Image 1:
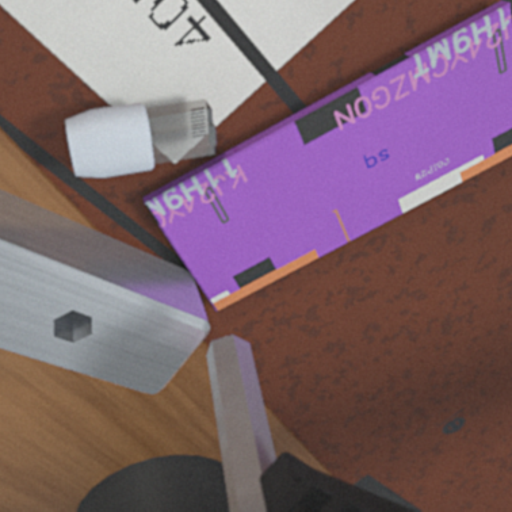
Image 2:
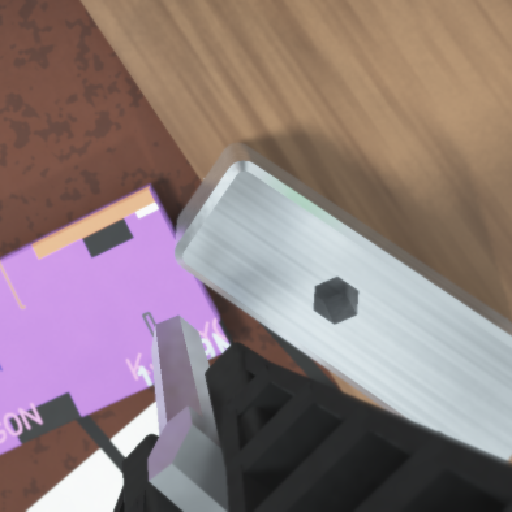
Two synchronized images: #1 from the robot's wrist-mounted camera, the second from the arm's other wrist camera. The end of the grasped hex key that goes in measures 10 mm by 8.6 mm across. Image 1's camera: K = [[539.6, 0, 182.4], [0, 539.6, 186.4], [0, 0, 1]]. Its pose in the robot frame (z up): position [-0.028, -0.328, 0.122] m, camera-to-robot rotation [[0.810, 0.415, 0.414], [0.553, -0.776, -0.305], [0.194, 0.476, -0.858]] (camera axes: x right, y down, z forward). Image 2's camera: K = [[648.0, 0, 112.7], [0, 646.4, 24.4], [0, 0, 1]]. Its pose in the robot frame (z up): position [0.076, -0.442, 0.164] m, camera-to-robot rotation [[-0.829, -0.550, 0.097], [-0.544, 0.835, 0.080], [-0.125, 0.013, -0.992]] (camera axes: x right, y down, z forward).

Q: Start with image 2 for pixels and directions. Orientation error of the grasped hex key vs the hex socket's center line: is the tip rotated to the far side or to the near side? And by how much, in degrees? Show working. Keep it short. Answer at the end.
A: Tip at (175, 340)
30 mm back along its center line: (189, 413)
If it were straight, that would be at (169, 439)
The difference has a component of 21.7 px to the near side
At about 6.72 px/mm, that's 21.7 / 6.72 = 3.2 mm
Its tail end leans asin(3.2 / 30) = 6° that way, so its tip points to the far side
So: Far side, 6 deg
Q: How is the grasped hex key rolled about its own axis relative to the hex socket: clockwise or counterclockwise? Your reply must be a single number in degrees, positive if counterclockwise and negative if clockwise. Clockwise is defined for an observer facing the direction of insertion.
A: -5
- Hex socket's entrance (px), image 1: (73, 326)
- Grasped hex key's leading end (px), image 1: (227, 347)
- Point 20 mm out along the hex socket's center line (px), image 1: (74, 394)
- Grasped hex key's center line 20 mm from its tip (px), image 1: (243, 433)
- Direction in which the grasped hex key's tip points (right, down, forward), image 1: [-0.09, -0.59, 0.80]
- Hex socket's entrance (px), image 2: (335, 300)
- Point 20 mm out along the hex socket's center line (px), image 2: (359, 348)
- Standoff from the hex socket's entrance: 15.5 mm
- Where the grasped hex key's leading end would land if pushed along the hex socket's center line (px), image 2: (177, 304)
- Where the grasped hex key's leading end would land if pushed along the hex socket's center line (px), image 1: (210, 301)
